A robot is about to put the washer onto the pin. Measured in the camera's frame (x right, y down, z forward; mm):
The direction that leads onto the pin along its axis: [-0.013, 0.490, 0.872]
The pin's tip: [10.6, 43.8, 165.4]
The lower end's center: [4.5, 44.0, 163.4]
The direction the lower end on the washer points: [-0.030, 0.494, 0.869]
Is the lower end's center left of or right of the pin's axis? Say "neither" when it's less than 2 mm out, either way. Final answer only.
left
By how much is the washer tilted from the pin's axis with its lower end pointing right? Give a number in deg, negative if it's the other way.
-1.0
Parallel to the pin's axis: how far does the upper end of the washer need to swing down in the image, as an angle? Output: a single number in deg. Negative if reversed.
0.3
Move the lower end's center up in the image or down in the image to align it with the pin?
up
